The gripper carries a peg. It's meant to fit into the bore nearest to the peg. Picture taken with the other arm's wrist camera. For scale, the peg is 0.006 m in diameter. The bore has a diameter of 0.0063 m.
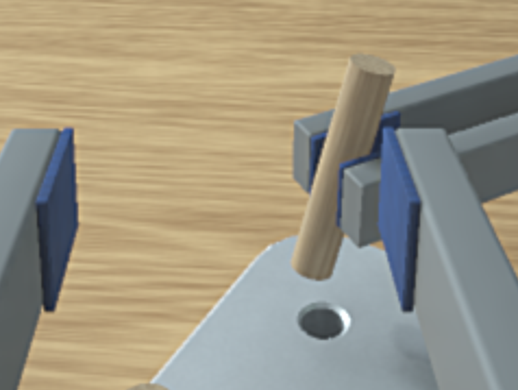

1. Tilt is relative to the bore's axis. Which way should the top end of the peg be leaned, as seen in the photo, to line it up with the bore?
Left
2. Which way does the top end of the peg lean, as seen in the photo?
Right
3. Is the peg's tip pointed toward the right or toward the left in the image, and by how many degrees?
Toward the left, 12°
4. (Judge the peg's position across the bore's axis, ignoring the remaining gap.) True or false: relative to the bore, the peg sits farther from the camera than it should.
True
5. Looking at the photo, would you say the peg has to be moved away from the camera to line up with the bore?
No
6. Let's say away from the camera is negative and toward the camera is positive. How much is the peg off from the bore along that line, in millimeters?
-1.4 mm
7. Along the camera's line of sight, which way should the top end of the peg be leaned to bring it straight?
Toward the camera
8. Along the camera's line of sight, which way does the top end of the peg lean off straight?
Away from the camera
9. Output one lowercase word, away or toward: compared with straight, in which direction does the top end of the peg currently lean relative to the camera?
away
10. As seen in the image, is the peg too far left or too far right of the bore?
Too far left
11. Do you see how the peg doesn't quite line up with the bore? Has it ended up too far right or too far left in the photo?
It's ended up too far left.
